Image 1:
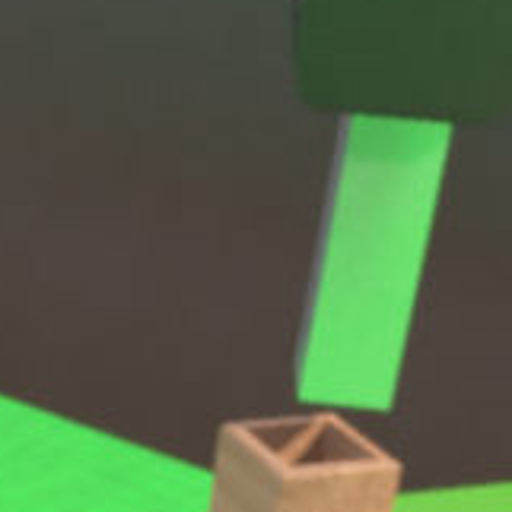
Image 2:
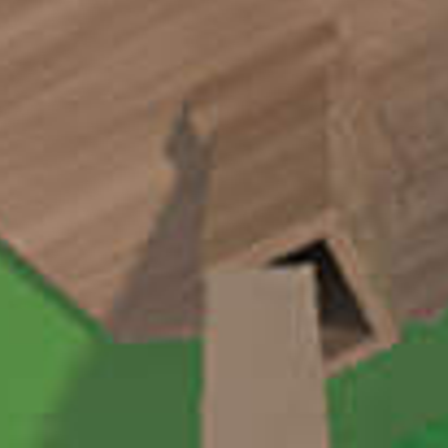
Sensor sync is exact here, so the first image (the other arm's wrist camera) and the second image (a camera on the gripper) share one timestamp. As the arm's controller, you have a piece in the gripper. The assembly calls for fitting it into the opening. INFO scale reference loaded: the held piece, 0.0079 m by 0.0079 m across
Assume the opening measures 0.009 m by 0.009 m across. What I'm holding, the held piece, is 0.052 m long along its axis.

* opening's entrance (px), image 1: (309, 442)
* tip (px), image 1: (340, 386)
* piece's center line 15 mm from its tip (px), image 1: (372, 229)
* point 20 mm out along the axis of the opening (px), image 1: (345, 230)
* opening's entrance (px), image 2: (299, 311)
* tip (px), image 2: (261, 320)
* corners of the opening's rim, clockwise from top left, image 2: (222, 285), (324, 234), (377, 336), (275, 387)
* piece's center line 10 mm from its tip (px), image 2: (264, 408)
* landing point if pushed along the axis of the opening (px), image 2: (263, 283)
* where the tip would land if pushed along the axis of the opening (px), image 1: (332, 433)
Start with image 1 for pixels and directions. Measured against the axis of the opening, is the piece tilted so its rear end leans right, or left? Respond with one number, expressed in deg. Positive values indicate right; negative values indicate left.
1
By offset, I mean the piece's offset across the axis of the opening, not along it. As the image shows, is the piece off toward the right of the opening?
Yes
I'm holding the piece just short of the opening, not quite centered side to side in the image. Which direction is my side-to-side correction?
Leftward.
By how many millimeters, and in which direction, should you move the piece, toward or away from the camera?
3.0 mm toward the camera
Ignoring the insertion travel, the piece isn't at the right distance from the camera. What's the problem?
It's too far from the camera.
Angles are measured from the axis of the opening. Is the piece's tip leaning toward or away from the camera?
It's leaning away from the camera.
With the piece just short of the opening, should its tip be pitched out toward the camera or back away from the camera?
Out toward the camera
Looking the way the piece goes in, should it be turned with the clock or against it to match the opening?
Against it
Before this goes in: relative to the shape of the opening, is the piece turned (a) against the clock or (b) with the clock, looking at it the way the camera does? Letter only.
b
